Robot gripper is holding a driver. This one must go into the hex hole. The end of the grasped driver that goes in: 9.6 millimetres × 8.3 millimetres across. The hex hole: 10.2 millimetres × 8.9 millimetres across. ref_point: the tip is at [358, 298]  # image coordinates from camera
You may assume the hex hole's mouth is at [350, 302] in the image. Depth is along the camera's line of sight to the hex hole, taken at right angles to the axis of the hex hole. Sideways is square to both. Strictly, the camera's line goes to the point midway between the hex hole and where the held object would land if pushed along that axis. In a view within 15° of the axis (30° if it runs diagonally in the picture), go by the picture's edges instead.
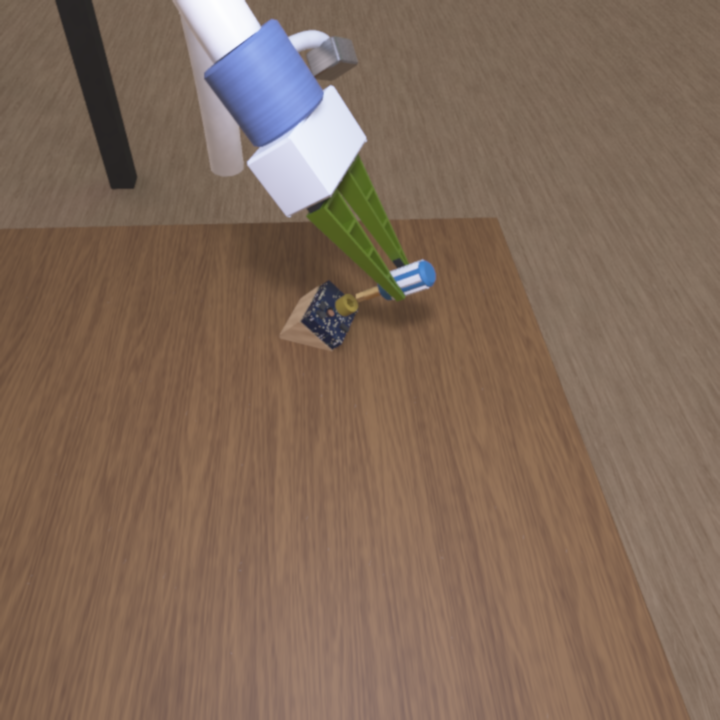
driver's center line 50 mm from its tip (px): [399, 283]
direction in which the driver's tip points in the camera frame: [-0.78, 0.22, 0.59]
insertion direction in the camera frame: [-0.65, 0.35, 0.67]
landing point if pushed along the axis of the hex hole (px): [349, 303]
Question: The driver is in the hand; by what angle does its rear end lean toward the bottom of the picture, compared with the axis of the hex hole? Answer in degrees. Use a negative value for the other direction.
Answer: 10.8
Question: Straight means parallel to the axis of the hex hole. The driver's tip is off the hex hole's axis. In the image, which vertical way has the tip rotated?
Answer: Up
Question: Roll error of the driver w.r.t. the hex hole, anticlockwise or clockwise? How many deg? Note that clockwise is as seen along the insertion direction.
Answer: Can't tell exactly from this view: somewhere between 15.0 degrees clockwise and 23.0 degrees anticlockwise. I'd look again from closer, or from another side.
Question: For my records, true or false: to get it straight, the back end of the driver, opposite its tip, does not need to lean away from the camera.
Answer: True
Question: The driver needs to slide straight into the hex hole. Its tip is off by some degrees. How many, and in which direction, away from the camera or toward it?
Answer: 4.6 degrees, toward the camera.
